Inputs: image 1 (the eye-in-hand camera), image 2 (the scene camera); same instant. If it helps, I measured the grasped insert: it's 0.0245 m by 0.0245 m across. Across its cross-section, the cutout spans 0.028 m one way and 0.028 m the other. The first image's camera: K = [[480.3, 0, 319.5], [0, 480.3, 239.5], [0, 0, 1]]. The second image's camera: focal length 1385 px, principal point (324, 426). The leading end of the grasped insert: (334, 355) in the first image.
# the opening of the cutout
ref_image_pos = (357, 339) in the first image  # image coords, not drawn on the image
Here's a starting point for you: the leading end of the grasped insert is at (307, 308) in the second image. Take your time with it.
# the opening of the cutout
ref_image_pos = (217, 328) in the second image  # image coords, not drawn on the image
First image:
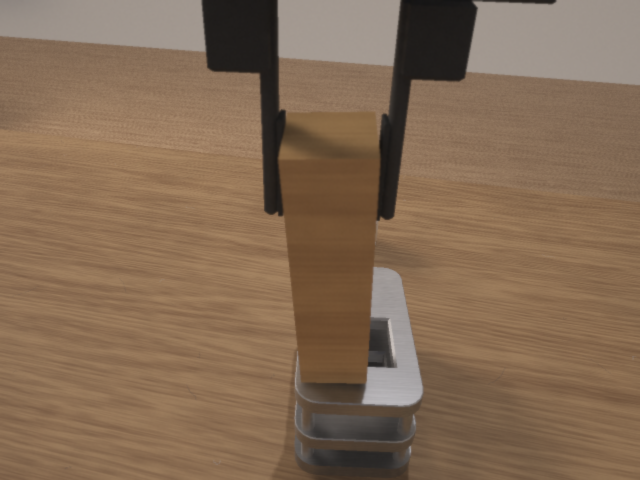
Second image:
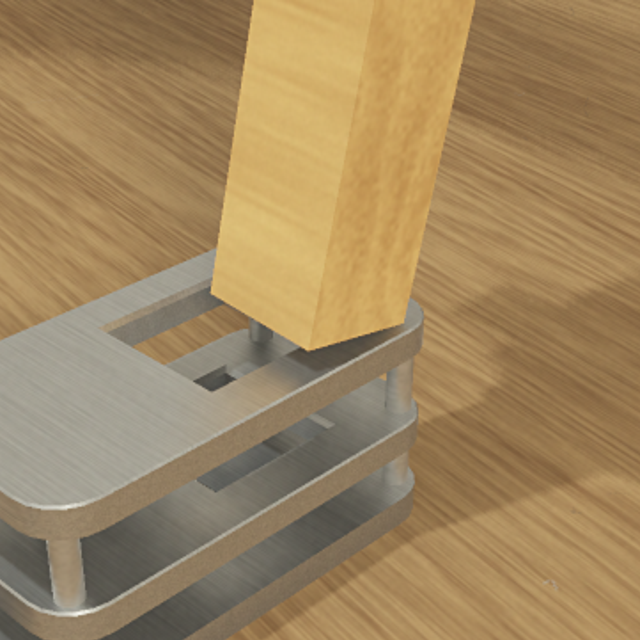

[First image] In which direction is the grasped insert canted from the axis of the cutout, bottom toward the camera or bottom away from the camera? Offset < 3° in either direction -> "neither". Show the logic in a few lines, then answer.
If it were straight, the grasped insert would be seen about 45° from end-on
It's seen about 35° from end-on
Its back end leans 45 - 35 = 10° toward the camera, so its bottom points away from the camera
Answer: Away
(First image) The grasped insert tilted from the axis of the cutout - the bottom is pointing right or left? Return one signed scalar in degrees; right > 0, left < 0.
+2
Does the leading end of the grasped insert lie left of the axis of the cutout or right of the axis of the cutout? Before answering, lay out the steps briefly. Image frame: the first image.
Bottom at (334, 355), cutout at (357, 339)
Gap along the axis ≈ 3.0 mm
Pushed straight in, it lands at (333, 360)
Its miss has a component of 22.1 px left
Scale that way ≈ 2.46 px/mm
Offset = 22.1 / 2.46 = 9.0 mm
Answer: Left
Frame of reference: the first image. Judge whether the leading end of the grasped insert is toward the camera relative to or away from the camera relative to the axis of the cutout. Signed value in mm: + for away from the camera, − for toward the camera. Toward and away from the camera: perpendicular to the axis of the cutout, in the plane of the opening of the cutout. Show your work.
The first image: bottom at (334, 355), cutout at (357, 339)
The second image: bottom at (307, 308), cutout at (217, 328)
Let g be the gap along the axis, d the offset away from the first image's camera, and s the offset to the right in the first image
s ≈ -9.0 mm
In the first image it looks -7.0 mm out along the axis: 0.73 g + 0.68 d + 0.02 s = -7.0
In the second image it looks 3.0 mm out along the axis: 0.87 g - 0.3 d + 0.4 s = 3.0
Solving: g = 3.0 mm, d = -13.3 mm
Answer: -13.3
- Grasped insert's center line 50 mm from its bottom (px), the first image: (332, 264)
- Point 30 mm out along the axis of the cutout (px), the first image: (363, 281)
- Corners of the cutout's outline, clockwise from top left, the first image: (325, 316), (388, 319), (394, 366), (323, 363)
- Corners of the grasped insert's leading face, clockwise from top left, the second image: (210, 293), (307, 270), (403, 323), (308, 351)
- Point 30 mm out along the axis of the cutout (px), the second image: (212, 169)
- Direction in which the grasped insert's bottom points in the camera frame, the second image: [-0.17, 0.86, 0.47]
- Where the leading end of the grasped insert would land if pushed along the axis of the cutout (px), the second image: (307, 323)
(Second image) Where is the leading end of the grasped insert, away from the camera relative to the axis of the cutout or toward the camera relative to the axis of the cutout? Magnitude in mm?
Away, 1.4 mm
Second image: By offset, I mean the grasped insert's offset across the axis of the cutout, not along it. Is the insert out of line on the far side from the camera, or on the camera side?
On the far side from the camera, 1.4 mm.
